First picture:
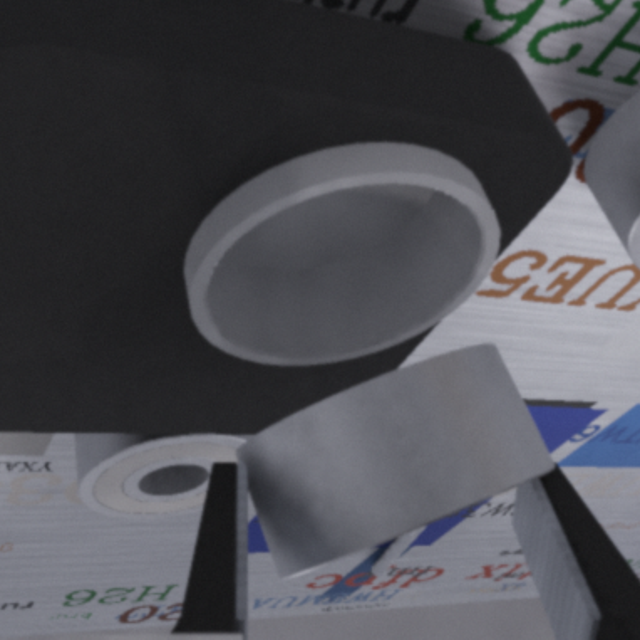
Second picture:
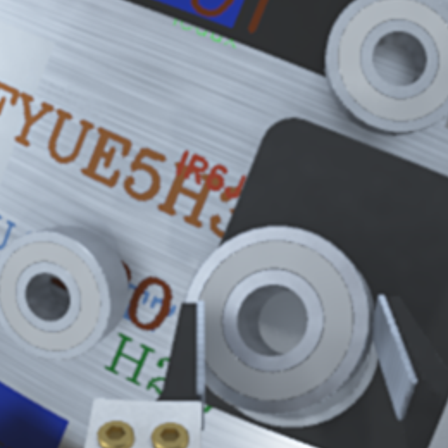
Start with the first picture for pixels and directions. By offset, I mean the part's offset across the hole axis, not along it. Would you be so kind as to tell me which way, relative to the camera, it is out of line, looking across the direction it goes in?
Away from the camera
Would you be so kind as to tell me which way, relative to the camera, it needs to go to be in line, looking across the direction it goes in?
Toward the camera
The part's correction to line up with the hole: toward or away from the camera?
Toward
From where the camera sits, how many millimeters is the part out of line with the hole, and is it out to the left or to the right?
3 mm, to the left
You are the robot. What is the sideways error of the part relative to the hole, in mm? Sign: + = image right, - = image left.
-3 mm
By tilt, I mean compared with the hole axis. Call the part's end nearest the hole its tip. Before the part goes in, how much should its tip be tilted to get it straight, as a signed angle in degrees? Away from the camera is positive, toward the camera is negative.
+19°
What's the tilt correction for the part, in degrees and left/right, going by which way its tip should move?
6° right
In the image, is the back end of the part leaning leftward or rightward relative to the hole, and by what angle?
Rightward, 6°
